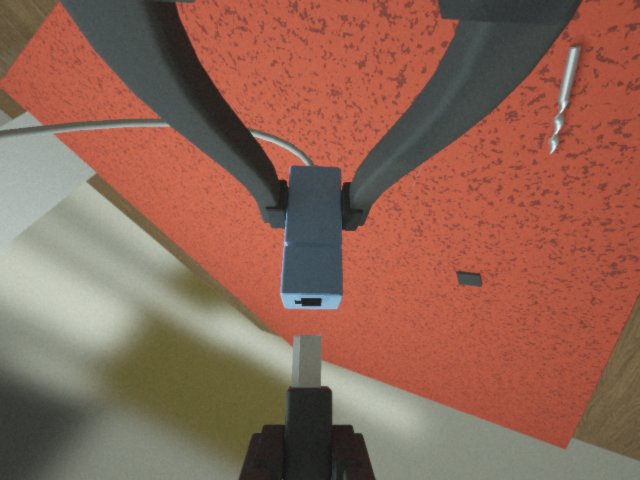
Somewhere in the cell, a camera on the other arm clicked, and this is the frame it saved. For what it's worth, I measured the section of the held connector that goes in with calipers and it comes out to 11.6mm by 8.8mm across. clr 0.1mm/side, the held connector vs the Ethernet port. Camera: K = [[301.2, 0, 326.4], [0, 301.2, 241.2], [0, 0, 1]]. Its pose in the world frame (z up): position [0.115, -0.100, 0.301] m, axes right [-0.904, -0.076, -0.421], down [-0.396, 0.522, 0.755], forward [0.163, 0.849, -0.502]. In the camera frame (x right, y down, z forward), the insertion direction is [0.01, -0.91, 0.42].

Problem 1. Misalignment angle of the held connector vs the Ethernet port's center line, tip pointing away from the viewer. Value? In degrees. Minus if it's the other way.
-2
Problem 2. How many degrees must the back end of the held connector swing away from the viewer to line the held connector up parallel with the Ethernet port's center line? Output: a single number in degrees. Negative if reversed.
-2
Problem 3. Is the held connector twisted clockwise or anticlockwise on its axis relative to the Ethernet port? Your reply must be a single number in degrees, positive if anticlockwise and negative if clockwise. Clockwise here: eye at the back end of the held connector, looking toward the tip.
-1
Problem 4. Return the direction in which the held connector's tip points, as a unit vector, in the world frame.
[0.42, -0.16, -0.89]
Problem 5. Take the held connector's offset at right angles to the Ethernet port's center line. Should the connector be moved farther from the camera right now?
No
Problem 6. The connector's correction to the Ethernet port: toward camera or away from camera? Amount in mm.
Toward camera, 2.3 mm.
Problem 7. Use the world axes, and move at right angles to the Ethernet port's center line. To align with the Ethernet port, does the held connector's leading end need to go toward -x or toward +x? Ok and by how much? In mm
0.0 mm
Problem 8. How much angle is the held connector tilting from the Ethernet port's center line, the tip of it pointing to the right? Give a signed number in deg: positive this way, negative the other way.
0
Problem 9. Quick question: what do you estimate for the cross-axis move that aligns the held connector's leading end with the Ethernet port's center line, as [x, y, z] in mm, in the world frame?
[0.0, -2.2, 0.3]
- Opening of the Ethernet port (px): (311, 302)
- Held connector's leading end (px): (310, 336)
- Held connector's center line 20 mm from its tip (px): (308, 405)
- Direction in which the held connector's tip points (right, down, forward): [0.01, -0.92, 0.38]
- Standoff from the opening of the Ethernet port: 10.7 mm
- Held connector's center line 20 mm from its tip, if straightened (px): (308, 405)
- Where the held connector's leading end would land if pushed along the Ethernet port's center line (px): (311, 304)
